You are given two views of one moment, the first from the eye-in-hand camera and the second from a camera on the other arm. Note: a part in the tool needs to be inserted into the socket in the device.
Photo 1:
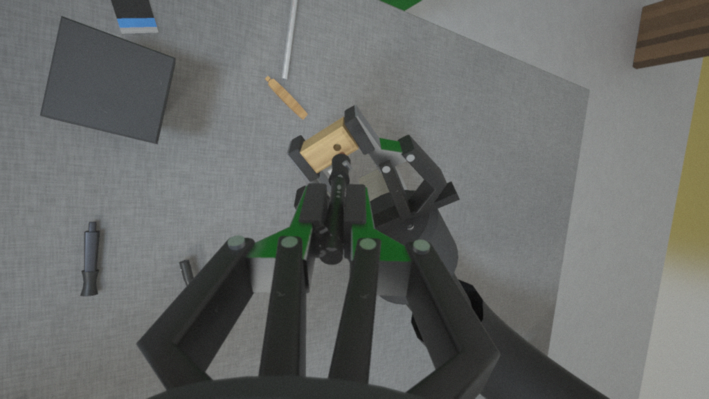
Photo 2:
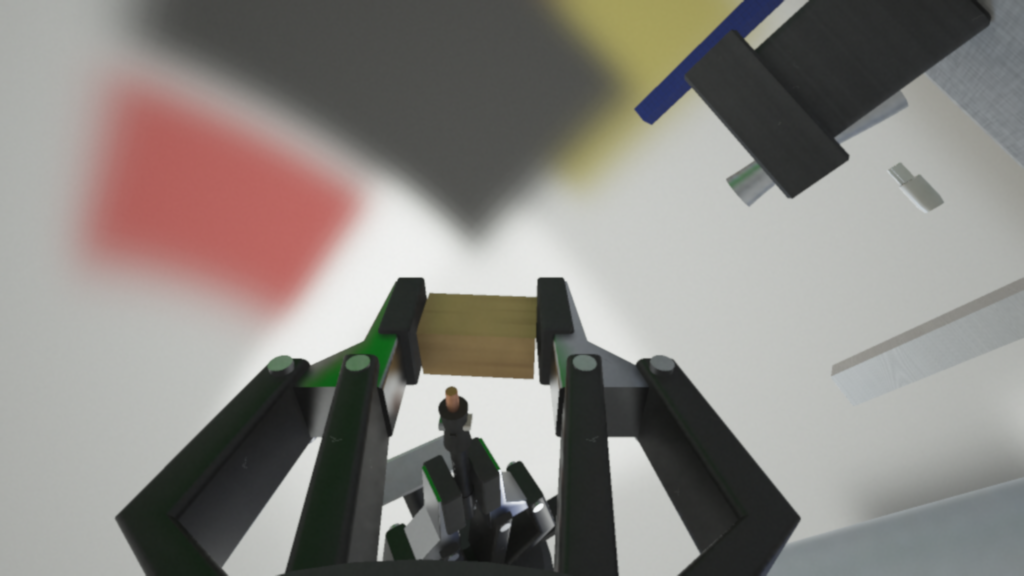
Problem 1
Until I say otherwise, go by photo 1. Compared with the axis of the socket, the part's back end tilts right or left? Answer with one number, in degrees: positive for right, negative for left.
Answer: 0

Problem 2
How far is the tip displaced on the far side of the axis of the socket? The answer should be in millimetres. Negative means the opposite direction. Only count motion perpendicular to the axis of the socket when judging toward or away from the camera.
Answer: -3
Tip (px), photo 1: (341, 155)
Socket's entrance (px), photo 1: (337, 147)
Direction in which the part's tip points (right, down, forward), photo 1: [0.02, -0.57, 0.82]
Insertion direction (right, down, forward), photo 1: [0.02, -0.57, 0.82]
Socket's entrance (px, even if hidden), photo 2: (461, 358)
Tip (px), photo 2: (451, 390)
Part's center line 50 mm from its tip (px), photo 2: (462, 482)
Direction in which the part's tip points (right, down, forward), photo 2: [-0.01, -0.79, -0.62]
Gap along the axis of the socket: 14 mm
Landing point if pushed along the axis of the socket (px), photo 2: (446, 356)
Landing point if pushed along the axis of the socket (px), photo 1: (343, 143)

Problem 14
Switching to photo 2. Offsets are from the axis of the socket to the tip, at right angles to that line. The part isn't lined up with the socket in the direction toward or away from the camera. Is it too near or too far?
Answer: Too far
